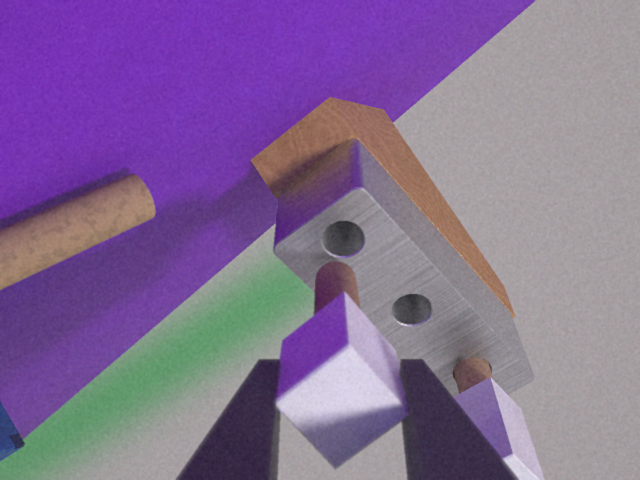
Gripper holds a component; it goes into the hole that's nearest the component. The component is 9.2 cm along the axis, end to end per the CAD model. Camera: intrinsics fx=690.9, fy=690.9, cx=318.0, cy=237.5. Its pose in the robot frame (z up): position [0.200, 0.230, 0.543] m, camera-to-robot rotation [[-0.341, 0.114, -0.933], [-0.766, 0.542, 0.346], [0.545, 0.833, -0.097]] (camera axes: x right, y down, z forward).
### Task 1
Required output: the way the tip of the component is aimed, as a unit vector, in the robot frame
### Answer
[-0.94, 0.20, -0.29]

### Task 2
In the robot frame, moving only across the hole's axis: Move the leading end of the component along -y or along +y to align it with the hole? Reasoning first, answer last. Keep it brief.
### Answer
Move right ≈ 3.2 mm, along [-0.32, -0.80, 0.51]
Move to the far side ≈ -10.5 mm, along [-0.42, 0.60, 0.68]
y: 3.2 × -0.8 + -10.5 × 0.6 = -8.9 mm
Final answer: -y

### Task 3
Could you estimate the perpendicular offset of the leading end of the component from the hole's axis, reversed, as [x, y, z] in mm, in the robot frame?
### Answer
[3.4, -8.9, -5.4]

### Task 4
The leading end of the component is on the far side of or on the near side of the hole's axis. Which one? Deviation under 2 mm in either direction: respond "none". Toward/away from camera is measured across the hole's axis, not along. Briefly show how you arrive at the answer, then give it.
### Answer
Tip at [335, 280], hole at [343, 239]
Gap along the axis ≈ 10.1 mm
Pushed straight in, it lands at [335, 264]
Its miss has a component of 24.4 px to the far side
Scale that way ≈ 2.33 px/mm
Offset = 24.4 / 2.33 = 10.5 mm
Final answer: far side

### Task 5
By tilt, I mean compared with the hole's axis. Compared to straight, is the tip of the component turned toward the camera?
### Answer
No

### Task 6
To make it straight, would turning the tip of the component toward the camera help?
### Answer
Yes
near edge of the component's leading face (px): [334, 261]
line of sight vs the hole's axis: 33°
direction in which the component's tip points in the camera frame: [0.01, -0.25, 0.97]
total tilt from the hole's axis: 18°
